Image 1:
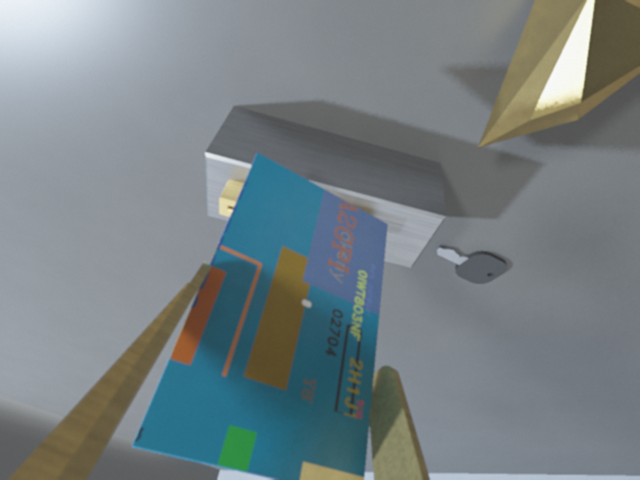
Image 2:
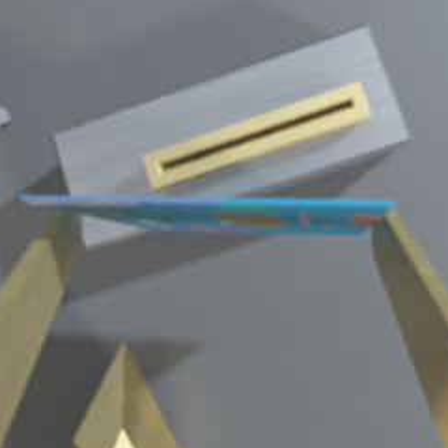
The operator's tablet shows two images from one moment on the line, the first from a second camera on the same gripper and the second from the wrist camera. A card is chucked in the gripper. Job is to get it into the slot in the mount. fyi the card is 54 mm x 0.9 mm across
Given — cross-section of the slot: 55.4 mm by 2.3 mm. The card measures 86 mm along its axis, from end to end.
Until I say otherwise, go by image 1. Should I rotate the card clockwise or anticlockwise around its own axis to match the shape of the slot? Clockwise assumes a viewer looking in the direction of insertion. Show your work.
Across its leading end, its midline runs from x=260, y=154 to x=384, y=222
Matched to the slot, that would run from x=255, y=171 to x=395, y=209
So it's rolled about 19° clockwise
So: Anticlockwise
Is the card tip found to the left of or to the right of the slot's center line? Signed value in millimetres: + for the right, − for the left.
+8.1
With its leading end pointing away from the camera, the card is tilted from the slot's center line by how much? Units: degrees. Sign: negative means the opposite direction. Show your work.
If it were straight, the card would be seen about 41° from end-on
It's seen about 47° from end-on
Its tail end leans 47 - 41 = 6° further from the camera, so its leading end points nearer to the camera
So: -6
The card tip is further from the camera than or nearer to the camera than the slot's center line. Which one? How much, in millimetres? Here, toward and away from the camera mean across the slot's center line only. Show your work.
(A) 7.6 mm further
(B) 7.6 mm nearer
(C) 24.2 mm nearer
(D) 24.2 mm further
Leading end at x=326, y=190, slot at x=295, y=225
Gap along the axis ≈ 2.6 mm
Pushed straight in, it lands at x=327, y=186
Its miss has a component of 45.8 px nearer to the camera
Scale that way ≈ 1.89 px/mm
Offset = 45.8 / 1.89 = 24.2 mm
So: C
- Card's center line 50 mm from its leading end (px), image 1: x=295, y=321
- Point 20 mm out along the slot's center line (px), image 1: x=284, y=264
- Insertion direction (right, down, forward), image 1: [0.14, -0.74, 0.66]
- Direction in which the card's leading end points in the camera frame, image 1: [0.17, -0.79, 0.58]
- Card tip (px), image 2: x=255, y=231
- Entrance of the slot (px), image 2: x=255, y=135
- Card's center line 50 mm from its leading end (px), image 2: x=231, y=218
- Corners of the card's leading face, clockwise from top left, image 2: x=160, y=227, x=354, y=231, x=354, y=235, x=160, y=231
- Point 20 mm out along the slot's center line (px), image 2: x=249, y=128
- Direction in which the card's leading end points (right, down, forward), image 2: [0.15, 0.22, 0.96]
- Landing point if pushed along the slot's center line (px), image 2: x=256, y=231
